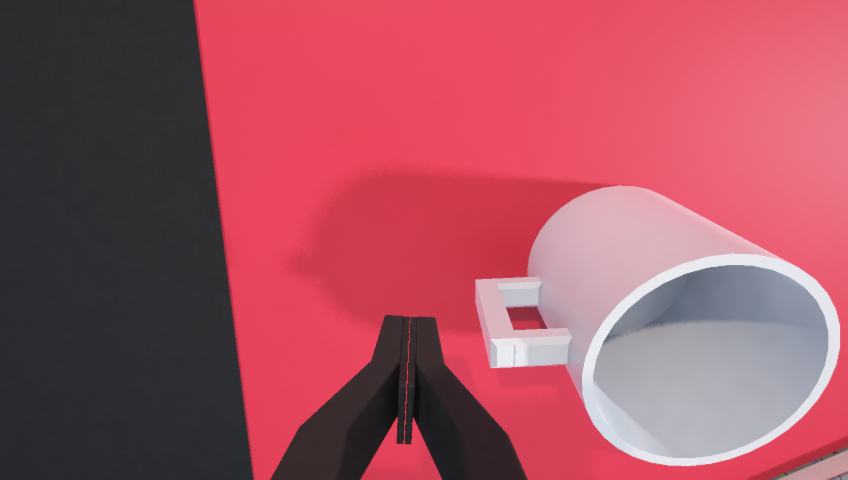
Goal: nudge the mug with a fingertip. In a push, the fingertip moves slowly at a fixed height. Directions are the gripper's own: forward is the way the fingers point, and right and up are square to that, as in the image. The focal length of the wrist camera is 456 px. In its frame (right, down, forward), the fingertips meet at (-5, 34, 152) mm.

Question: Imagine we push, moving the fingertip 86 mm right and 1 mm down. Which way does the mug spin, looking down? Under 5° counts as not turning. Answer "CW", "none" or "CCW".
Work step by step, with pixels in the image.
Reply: The push goes from (408, 342) to (661, 356).
In the image, it goes mostly right.
The center of mass is at (627, 300). Projected to the push's height, it's at (675, 354).
The push's line passes through the center of mass.
Pushing right, through the center of mass, slides it with almost no turn.
Answer: none

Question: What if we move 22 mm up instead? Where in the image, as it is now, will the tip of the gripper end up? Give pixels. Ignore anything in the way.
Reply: (411, 285)

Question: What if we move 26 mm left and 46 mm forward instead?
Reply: (350, 275)

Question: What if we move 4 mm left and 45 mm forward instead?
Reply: (403, 279)

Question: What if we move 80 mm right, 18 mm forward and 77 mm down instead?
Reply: (585, 471)

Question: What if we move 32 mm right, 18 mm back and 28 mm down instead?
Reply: (501, 452)

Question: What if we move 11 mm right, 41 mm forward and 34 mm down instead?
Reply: (432, 353)

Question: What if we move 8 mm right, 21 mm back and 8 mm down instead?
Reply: (433, 408)
